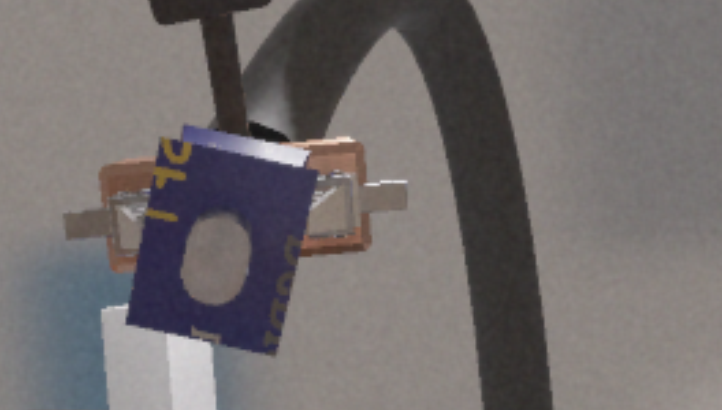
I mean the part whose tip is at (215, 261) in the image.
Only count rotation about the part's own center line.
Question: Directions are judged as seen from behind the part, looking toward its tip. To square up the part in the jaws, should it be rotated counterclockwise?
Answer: No
